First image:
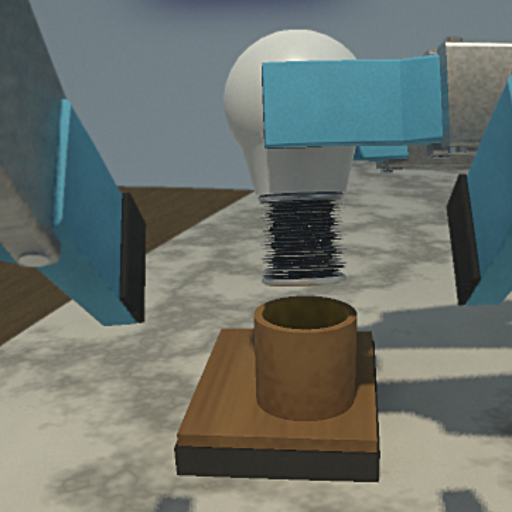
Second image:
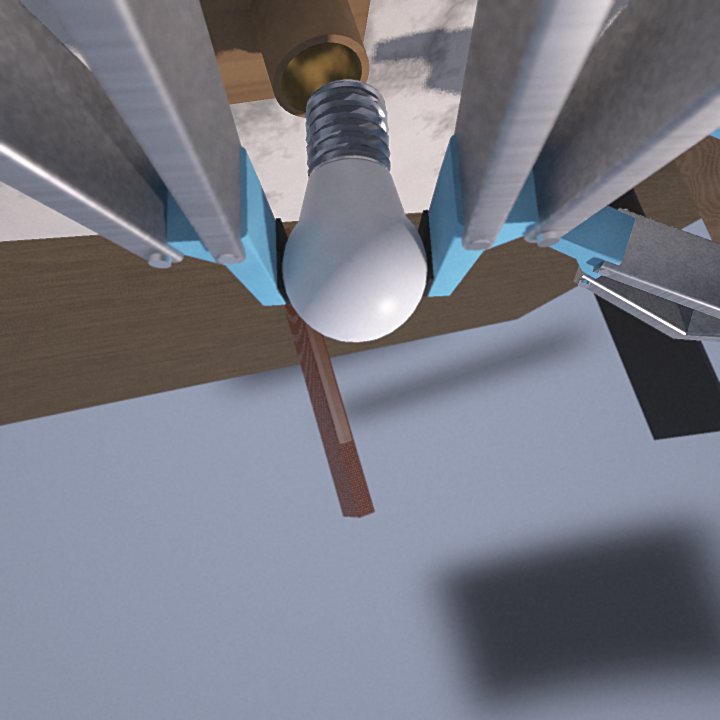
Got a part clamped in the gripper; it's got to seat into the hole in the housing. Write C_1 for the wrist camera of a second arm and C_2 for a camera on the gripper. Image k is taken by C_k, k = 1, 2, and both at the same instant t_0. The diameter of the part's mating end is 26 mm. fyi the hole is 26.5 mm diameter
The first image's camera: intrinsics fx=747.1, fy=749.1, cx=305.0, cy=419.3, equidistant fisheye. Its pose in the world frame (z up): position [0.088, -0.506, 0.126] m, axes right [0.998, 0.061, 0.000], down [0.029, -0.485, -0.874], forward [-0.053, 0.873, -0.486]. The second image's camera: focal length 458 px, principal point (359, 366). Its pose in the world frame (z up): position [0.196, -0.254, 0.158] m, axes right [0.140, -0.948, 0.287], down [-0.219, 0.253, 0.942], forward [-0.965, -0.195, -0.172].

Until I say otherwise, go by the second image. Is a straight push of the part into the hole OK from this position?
No. Tilt the part's back end 13.6 deg to the right, pivoting on its leading end. Shift the part 4.4 mm to the left and 1.5 mm toward the viewer. Then push it straight in.
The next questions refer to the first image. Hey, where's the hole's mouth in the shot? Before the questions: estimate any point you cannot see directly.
(305, 313)
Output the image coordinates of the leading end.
(304, 282)
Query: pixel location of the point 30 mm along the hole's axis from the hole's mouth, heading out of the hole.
(305, 216)
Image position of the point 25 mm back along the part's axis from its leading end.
(301, 197)
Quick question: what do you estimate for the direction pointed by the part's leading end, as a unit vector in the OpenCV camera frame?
[0.04, 0.96, 0.27]
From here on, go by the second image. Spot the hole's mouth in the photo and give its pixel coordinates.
(321, 80)
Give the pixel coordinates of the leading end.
(345, 108)
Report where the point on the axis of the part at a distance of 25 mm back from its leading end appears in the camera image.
(350, 182)
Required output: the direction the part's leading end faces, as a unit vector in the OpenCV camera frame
[-0.05, -0.99, 0.16]
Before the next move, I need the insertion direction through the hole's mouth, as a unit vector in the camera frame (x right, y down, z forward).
[-0.29, -0.94, 0.17]
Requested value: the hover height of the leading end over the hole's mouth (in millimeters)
11.3
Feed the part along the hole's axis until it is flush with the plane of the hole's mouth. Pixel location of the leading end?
(335, 78)
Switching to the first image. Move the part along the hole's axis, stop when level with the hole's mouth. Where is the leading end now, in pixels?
(304, 318)
